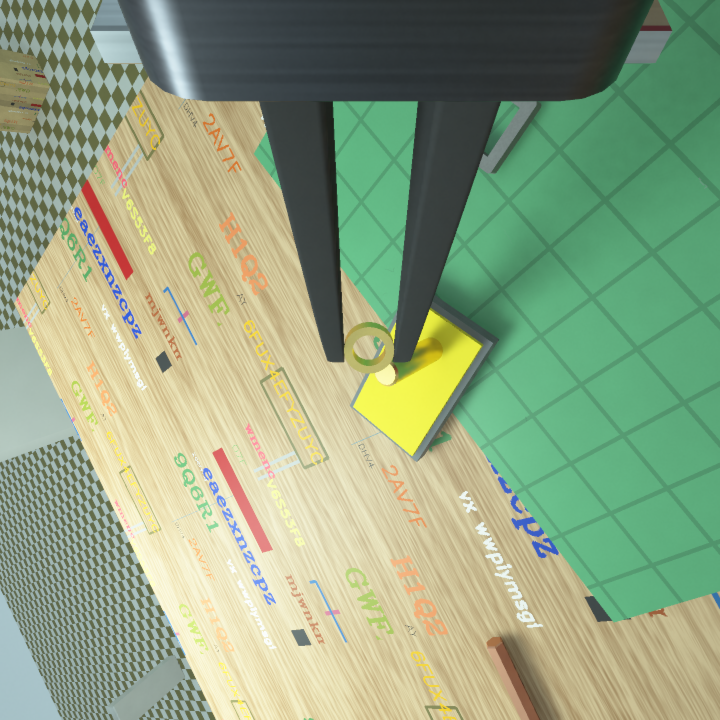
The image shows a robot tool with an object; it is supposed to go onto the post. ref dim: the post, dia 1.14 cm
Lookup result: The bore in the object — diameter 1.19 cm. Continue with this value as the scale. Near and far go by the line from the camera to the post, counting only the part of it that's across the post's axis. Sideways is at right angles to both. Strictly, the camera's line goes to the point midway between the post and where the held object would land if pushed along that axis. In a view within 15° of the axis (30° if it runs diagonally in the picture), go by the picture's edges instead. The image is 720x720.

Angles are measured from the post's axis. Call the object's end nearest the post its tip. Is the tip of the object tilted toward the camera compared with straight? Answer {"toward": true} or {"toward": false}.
{"toward": false}
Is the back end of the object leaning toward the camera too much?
Yes
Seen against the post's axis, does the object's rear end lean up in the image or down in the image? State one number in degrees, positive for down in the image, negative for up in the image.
22
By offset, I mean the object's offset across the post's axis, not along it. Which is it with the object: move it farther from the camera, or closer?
Move it farther from the camera, 8.0 mm.
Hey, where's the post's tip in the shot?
[384, 373]
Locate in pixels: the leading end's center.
[368, 344]
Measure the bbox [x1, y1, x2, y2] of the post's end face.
[375, 361, 395, 384]
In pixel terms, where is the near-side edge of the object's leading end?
[388, 330]
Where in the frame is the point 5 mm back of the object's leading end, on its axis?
[369, 349]
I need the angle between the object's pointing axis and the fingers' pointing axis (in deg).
51°
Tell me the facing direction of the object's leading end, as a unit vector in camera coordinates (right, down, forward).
[0.00, -0.40, 0.92]
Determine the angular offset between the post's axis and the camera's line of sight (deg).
36°
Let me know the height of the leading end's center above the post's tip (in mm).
12.7 mm
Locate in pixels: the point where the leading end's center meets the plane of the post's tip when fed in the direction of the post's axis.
[386, 337]
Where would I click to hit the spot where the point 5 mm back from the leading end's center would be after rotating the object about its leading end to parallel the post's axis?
[361, 347]
